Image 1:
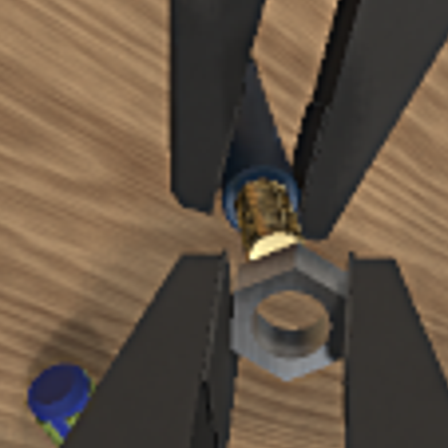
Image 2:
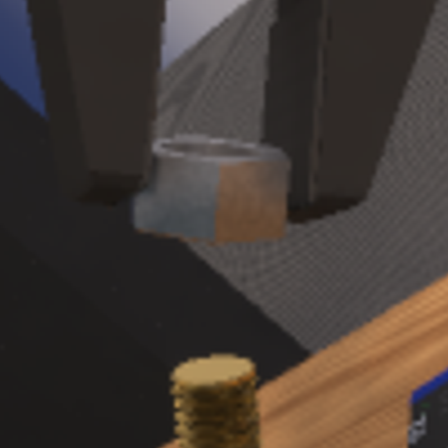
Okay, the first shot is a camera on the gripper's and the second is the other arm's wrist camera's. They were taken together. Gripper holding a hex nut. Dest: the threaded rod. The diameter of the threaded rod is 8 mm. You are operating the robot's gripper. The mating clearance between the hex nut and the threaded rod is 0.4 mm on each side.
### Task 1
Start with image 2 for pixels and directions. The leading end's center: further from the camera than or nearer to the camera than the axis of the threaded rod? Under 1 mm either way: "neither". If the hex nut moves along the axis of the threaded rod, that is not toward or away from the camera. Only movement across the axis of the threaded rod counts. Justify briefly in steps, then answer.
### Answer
Image 2: leading end at (205, 226), threaded rod at (213, 369)
Image 1: leading end at (291, 296), threaded rod at (277, 259)
Let g be the gap along the axis, d the offset away from image 2's camera, and s the offset to the right in image 2
s ≈ 0.5 mm
In image 2 it looks 12.4 mm out along the axis: 0.95 g + 0.31 d = 12.4
In image 1 it looks 4.6 mm out along the axis: 0.47 g + 0.82 d - 0.34 s = 4.6
Solving: g = 13.7 mm, d = -2.0 mm
So: Nearer
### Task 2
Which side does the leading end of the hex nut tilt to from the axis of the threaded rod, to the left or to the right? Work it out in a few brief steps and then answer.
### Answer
Leading end at (205, 226)
10 mm back along its center line: (214, 112)
If it were straight, that would be at (195, 112)
The difference has a component of 18.7 px to the right
At about 11.63 px/mm, that's 18.7 / 11.63 = 1.6 mm
Its rear end leans asin(1.6 / 10) = 9° that way, so its leading end points to the left
So: Left
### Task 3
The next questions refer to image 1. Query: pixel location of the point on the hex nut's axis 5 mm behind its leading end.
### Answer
(290, 317)
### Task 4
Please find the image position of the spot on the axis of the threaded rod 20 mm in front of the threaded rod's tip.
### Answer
(301, 339)
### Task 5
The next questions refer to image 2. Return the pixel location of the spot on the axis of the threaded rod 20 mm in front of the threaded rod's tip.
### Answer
(193, 151)
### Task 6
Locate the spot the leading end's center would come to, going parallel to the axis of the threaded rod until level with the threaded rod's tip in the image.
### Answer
(219, 375)
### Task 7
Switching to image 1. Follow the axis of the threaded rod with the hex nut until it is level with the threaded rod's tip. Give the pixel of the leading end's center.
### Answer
(276, 244)
